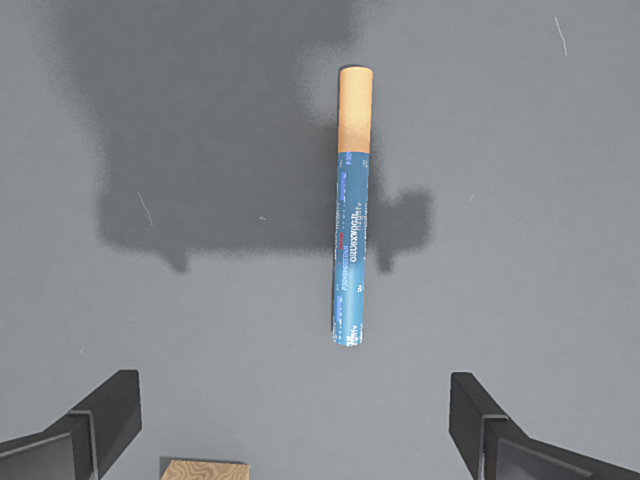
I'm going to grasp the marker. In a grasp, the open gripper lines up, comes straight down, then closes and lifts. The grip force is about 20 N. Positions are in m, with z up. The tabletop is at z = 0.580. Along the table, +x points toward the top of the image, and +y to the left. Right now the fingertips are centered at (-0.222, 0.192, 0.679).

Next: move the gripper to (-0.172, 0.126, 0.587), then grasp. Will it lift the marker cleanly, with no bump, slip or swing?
No.

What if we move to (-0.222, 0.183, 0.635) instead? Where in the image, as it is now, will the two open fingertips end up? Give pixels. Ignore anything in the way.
(217, 341) and (435, 342)

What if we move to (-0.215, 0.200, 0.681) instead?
(105, 383) and (422, 386)

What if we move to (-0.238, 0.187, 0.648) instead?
(196, 395) and (431, 398)

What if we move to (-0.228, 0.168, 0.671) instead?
(230, 405) and (519, 408)

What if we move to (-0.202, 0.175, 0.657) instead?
(218, 311) and (479, 312)

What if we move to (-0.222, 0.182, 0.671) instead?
(186, 386) and (474, 388)

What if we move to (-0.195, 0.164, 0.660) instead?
(247, 294) and (519, 295)

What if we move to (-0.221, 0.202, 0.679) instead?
(106, 398) and (413, 401)
